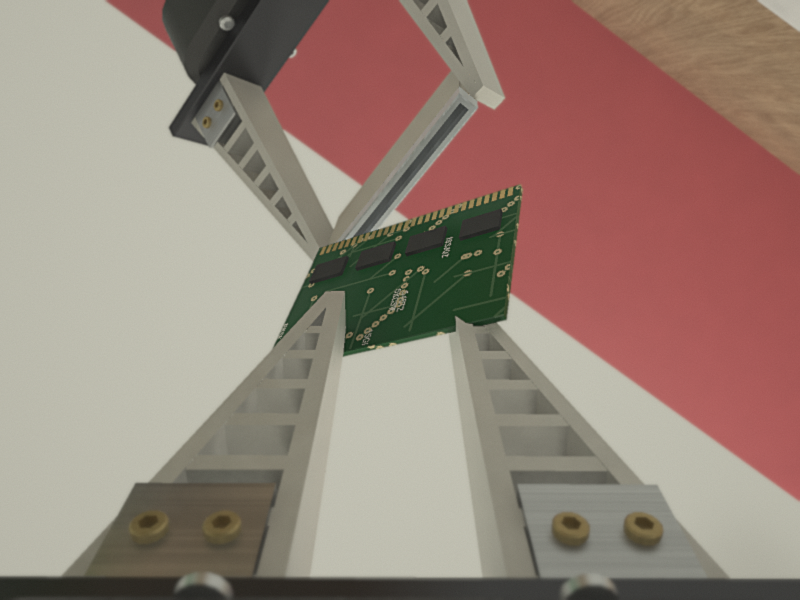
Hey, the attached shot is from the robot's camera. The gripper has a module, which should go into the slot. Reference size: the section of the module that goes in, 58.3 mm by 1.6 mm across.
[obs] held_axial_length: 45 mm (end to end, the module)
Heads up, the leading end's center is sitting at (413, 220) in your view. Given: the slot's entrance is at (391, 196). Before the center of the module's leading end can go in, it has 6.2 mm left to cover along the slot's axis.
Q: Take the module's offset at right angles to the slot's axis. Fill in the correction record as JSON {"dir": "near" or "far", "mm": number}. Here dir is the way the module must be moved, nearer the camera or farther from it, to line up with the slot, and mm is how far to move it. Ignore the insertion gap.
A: {"dir": "near", "mm": 2.8}
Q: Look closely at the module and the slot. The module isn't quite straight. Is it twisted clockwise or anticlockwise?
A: clockwise
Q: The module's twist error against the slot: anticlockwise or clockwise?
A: The twist error is clockwise.
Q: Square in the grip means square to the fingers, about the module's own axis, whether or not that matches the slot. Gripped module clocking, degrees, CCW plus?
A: +28°
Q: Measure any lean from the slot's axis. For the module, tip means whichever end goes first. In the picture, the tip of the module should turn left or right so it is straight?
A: left
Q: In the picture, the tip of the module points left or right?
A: right
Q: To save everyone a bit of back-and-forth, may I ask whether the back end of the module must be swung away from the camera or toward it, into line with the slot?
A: Toward
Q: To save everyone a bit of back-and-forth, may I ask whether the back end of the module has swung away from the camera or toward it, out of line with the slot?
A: Away
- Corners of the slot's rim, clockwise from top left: (460, 102), (468, 109), (332, 276), (325, 271)
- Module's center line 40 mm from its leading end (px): (379, 329)
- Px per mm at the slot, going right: 3.8
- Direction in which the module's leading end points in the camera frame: [0.20, -0.67, 0.72]
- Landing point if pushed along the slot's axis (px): (415, 210)
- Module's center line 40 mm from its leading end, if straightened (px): (402, 299)
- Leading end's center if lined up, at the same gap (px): (389, 205)
